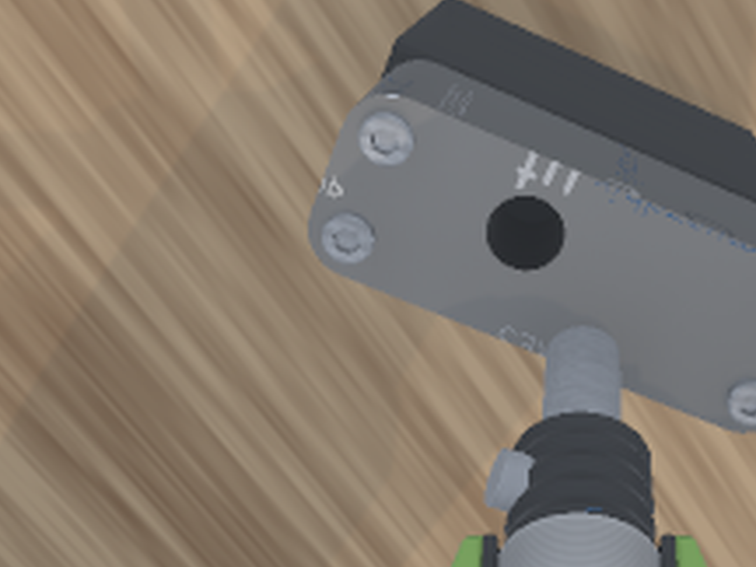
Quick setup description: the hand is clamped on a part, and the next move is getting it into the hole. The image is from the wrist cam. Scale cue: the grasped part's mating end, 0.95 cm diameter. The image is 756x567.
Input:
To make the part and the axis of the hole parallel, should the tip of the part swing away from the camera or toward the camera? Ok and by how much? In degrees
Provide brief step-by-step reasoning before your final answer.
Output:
If it were straight, the part would be seen about 26° from end-on
It's seen about 39° from end-on
Its rear end leans 39 - 26 = 13° away from the camera, so its tip points toward the camera
So: away, 13°
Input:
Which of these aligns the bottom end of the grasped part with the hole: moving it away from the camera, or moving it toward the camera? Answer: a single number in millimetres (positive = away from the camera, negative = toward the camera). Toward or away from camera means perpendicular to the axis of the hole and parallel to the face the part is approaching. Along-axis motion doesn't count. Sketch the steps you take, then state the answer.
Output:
Tip at (583, 353), hole at (525, 233)
Gap along the axis ≈ 1.2 mm
Pushed straight in, it lands at (582, 349)
Its miss has a component of 112.5 px away from the camera
Scale that way ≈ 7.27 px/mm
Offset = 112.5 / 7.27 = 15.5 mm
So: -15.5
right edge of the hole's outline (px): (564, 235)
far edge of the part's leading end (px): (580, 380)
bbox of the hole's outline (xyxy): [485, 195, 565, 270]
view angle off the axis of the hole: 19°
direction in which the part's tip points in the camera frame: [0.01, -0.58, 0.82]
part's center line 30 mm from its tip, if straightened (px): (584, 482)
